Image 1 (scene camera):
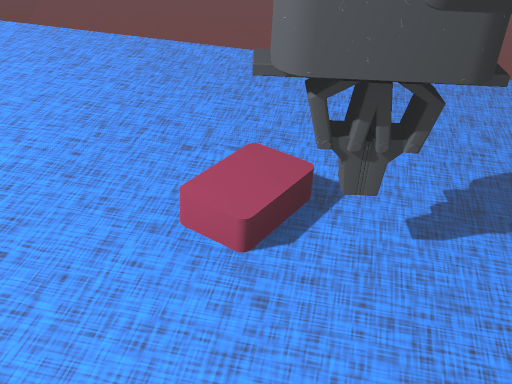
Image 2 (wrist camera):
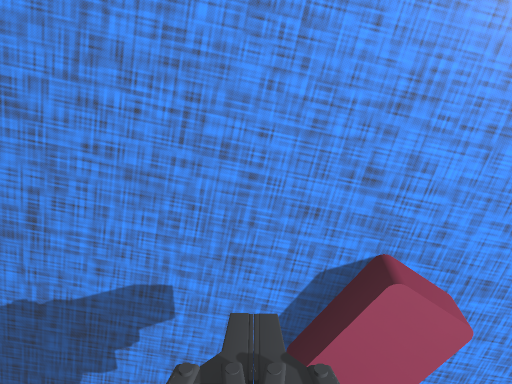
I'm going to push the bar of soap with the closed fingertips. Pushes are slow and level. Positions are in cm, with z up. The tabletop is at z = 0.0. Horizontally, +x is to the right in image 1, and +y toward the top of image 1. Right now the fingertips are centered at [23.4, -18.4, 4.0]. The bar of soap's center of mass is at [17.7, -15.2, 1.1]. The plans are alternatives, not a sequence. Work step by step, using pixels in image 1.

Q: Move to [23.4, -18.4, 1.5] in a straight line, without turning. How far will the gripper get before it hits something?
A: Path of the gripper's tip: [357, 185] to [350, 222]
Height above the table: 4.0 cm to 1.5 cm
Nothing is in the way.
Answer: All the way

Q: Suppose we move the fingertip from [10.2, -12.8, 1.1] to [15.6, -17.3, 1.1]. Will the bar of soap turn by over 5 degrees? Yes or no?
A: Center of mass: [248, 192]
Path: [133, 168] to [213, 210]
Looking along the push, its line passes 2.9 cm right of the center of mass.
Pushing on the right turns it counterclockwise.
Answer: Yes

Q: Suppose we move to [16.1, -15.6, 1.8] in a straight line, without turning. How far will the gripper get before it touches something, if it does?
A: Path of the gripper's tip: [357, 185] to [222, 186]
Height above the table: 4.0 cm to 1.8 cm
After 6.3 cm, a finger hits the bar of soap at [249, 178].
Answer: About 6.3 cm

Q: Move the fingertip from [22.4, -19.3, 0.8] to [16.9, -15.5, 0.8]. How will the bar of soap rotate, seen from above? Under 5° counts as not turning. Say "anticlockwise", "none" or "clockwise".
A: Center of mass: [248, 192]
Path: [333, 242] to [235, 200]
Looking along the push, its line passes 0.7 cm left of the center of mass.
Pushing on the left turns it clockwise.
Answer: clockwise

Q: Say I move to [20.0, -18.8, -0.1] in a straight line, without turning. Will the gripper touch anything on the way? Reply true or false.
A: Path of the gripper's tip: [357, 185] to [288, 247]
Height above the table: 4.0 cm to -0.1 cm
After 4.2 cm, a finger hits the bar of soap at [272, 200].
Answer: true

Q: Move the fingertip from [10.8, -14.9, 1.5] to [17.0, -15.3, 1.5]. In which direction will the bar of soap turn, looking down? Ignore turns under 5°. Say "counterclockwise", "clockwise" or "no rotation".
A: Center of mass: [248, 192]
Path: [136, 181] to [238, 188]
Looking along the push, its line passes 0.1 cm right of the center of mass.
The fingertip meets that side 31° from head-on, so it slides along it, and the force ends up right of the center of mass.
That turns it counterclockwise.
Answer: counterclockwise
